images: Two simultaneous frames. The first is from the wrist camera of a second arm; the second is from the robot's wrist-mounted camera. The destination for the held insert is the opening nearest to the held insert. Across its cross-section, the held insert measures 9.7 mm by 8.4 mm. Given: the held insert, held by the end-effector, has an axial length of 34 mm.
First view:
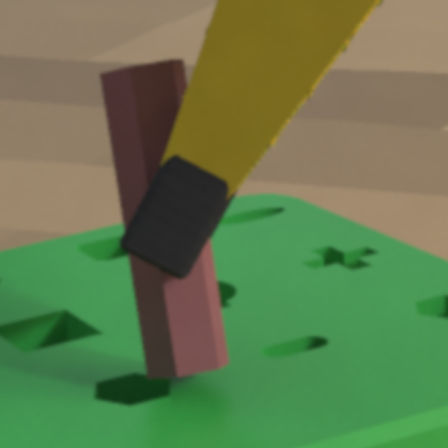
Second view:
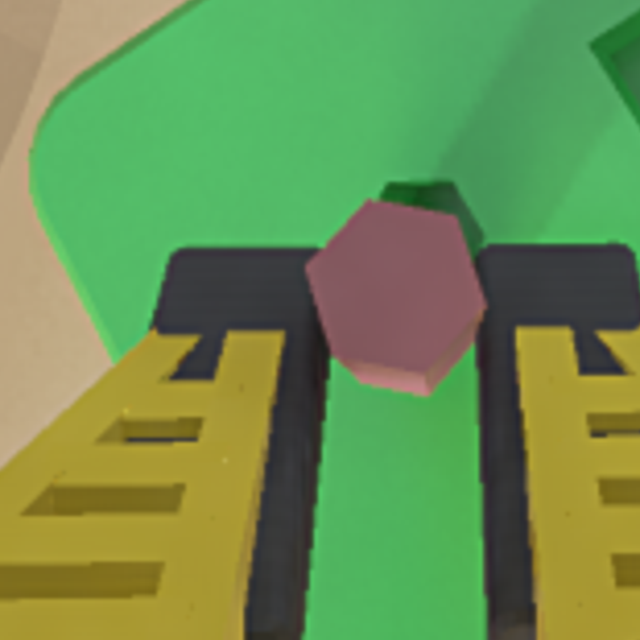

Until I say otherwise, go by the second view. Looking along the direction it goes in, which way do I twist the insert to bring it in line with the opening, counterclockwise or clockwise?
Twist it 12.2° counterclockwise.

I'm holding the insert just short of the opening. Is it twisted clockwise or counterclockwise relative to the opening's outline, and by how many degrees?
Clockwise, 12.2 degrees.

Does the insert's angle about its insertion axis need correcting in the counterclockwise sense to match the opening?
Yes.

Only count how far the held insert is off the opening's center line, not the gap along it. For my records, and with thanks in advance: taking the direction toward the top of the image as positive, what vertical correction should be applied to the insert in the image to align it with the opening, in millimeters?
+6.5 mm

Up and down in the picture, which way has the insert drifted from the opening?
Down

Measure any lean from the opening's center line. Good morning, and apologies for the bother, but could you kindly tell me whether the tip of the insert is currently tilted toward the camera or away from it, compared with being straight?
Away

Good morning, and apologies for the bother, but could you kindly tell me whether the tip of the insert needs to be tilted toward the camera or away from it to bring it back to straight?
Toward

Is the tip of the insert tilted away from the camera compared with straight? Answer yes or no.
yes

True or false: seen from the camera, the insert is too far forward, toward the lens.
False

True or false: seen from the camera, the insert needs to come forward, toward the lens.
True

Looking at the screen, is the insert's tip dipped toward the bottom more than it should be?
Yes

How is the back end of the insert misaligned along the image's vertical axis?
Tilted up
